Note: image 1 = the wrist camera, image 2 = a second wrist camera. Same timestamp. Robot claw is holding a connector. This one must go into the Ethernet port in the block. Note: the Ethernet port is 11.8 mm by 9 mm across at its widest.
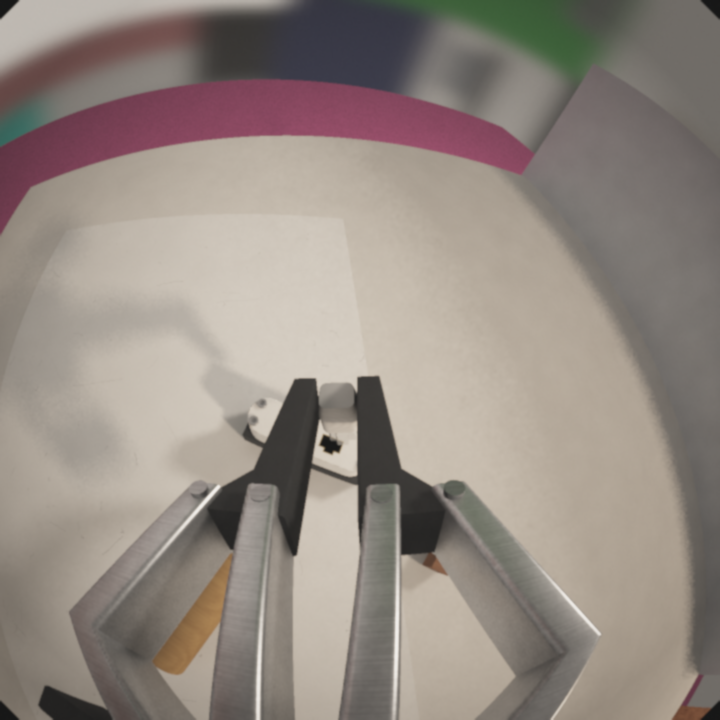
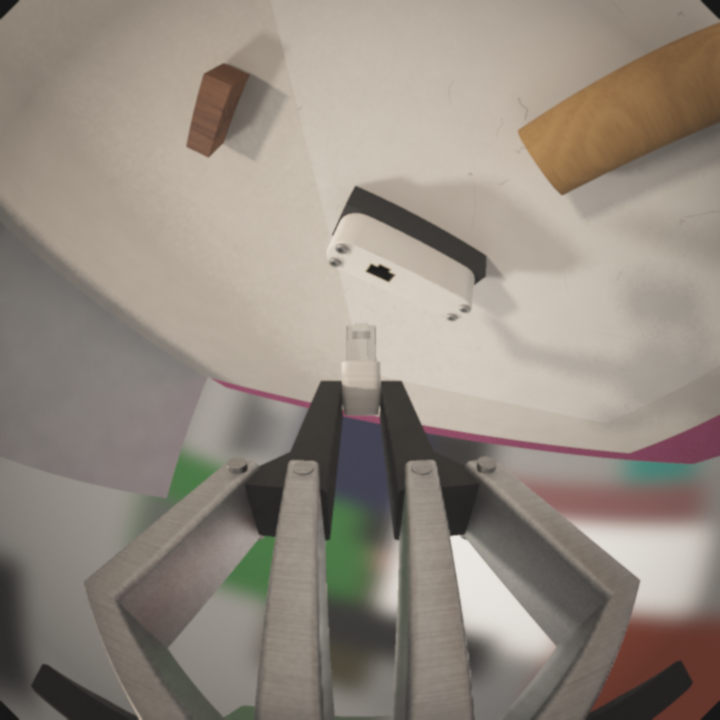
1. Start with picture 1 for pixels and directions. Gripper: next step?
Tilt the connector's rear end 15° right and 10° toward the bottom of the picture, pivoting on its leading end. Roll it 19° clockwise, as seen from its rear end. Shift the connector 1 mm left and 1 mm toward the top of the picture. Then push it straight in.
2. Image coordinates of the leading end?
[343, 434]
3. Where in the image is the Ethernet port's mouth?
[331, 443]
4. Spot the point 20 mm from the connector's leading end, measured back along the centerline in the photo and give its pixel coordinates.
[339, 414]
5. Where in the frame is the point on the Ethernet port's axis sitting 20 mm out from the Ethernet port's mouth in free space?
[337, 435]
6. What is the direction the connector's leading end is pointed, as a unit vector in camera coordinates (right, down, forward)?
[0.02, 0.60, 0.80]
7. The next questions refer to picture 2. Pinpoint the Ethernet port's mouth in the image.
[380, 273]
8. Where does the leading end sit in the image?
[361, 327]
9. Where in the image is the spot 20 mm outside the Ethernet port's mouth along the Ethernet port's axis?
[369, 308]
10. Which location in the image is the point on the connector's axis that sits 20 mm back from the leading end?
[361, 375]
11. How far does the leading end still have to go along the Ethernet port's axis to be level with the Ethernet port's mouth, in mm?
30 mm
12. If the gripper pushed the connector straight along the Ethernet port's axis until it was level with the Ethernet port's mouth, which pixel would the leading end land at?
[378, 270]
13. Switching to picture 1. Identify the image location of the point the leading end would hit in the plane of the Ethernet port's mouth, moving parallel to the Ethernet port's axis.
[332, 446]
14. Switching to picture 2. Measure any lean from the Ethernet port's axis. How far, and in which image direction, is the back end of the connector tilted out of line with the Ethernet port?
16° to the right
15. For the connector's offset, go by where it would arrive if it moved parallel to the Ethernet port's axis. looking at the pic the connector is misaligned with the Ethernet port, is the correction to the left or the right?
to the right
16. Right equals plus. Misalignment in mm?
-1 mm
